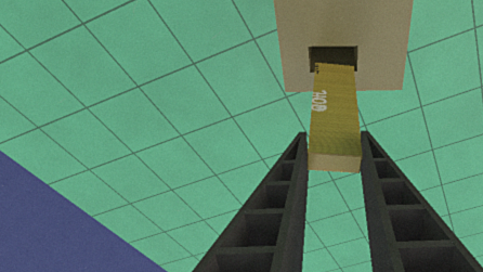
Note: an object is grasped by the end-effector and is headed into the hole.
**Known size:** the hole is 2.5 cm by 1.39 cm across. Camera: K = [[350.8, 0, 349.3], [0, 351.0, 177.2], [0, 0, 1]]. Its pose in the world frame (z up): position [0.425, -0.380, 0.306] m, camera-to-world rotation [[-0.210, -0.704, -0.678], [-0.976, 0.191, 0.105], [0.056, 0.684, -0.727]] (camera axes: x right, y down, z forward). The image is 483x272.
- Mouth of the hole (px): [333, 59]
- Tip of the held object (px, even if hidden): [334, 71]
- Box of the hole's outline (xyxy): [308, 45, 358, 72]
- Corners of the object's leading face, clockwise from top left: [316, 63], [352, 66], [351, 80], [315, 76]
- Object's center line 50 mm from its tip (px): [334, 127]
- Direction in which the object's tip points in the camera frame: [-0.03, -0.67, 0.74]
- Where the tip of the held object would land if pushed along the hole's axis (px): [333, 66]
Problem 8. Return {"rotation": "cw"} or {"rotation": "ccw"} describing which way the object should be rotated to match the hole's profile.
{"rotation": "ccw"}
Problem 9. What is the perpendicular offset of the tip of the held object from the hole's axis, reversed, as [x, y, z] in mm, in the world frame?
[3.9, -0.7, 0.0]
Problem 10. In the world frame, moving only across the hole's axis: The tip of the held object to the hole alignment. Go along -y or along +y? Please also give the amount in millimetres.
-y, 0.7 mm
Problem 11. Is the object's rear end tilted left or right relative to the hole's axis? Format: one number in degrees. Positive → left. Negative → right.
1
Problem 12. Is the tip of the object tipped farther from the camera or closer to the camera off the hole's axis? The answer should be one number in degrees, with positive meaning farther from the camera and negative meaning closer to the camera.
1
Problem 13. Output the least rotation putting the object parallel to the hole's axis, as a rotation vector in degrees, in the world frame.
[1, -1, 0]
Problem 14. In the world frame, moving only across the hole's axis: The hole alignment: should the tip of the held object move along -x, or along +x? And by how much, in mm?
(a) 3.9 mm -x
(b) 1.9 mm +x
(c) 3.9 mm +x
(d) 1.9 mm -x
c
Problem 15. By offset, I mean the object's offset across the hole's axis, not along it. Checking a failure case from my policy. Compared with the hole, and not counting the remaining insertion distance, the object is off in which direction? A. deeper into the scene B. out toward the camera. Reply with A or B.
A
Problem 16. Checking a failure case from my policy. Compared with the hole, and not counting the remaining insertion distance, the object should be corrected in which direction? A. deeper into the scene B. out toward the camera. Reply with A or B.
B
